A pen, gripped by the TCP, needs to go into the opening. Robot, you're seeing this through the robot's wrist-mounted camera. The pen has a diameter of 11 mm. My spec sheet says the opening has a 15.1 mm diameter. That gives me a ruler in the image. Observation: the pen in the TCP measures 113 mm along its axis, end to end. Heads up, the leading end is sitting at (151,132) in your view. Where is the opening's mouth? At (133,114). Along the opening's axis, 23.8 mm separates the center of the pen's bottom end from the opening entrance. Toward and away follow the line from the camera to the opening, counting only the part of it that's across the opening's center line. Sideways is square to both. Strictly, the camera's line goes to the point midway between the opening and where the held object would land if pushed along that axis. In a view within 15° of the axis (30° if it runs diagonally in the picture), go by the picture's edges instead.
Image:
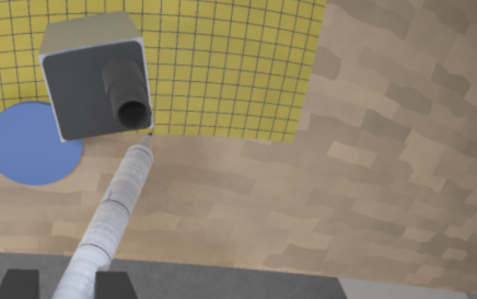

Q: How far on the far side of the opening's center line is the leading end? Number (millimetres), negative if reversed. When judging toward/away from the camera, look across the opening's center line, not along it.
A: -1
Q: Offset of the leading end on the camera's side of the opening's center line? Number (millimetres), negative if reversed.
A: 1
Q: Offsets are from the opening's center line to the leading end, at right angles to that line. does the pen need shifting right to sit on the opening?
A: no
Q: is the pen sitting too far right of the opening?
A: yes
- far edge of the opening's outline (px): (137,127)
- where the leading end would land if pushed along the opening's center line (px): (143,110)
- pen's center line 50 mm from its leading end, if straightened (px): (172,200)
